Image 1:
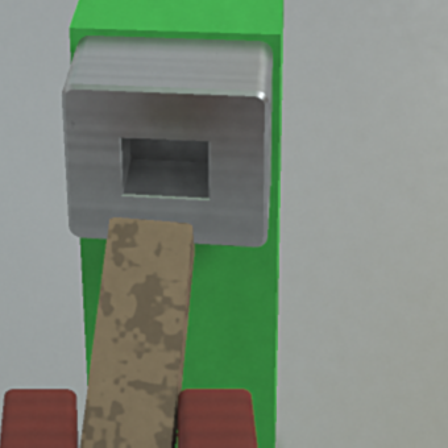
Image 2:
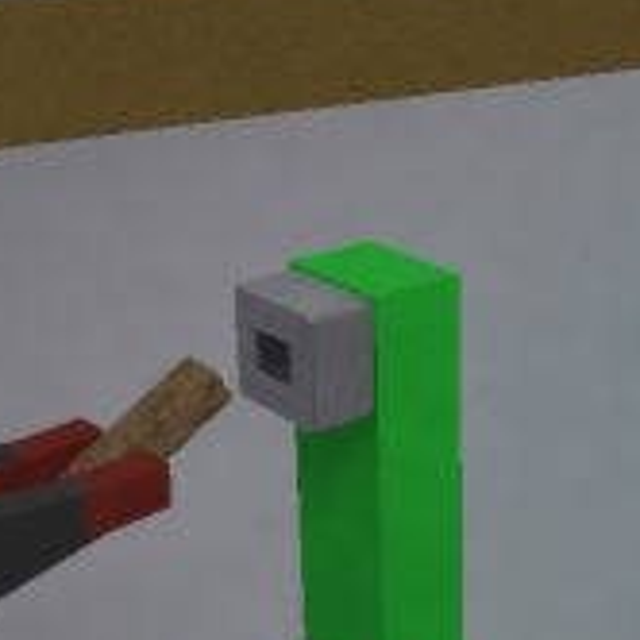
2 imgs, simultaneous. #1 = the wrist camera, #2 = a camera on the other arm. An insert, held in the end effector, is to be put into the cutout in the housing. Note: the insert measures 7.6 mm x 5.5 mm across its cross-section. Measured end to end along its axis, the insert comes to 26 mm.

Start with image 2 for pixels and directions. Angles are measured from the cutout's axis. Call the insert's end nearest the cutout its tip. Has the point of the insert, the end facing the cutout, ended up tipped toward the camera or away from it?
Toward the camera
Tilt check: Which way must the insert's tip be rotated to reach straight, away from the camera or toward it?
The tip must be rotated 15° away from the camera.
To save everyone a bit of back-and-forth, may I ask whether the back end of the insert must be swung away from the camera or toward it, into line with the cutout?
Toward
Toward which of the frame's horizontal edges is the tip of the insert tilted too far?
Toward the top edge
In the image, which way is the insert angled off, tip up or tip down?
Tip up
